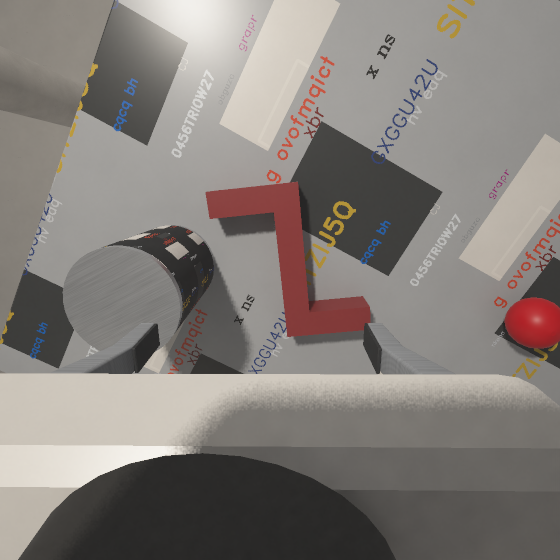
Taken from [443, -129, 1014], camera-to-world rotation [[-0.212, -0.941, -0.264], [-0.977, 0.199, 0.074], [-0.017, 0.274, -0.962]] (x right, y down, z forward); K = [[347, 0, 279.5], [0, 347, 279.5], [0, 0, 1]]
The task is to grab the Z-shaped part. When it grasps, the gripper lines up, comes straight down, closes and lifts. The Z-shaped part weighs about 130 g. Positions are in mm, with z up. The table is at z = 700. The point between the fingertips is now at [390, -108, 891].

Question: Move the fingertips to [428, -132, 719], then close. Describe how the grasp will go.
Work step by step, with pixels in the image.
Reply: Open fingertips: [246, 199] and [341, 198]
Their height above the table: 19 mm
Way in: a finger hits the Z-shaped part at [243, 194].
Answer: A finger hits the Z-shaped part on the way in.

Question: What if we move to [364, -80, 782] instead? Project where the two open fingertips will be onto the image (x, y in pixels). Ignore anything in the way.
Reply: [187, 308] and [297, 308]

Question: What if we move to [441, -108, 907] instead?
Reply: [89, 204] and [349, 202]

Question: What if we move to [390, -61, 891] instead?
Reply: [46, 356] and [245, 356]

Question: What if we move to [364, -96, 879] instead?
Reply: [160, 380] and [339, 380]
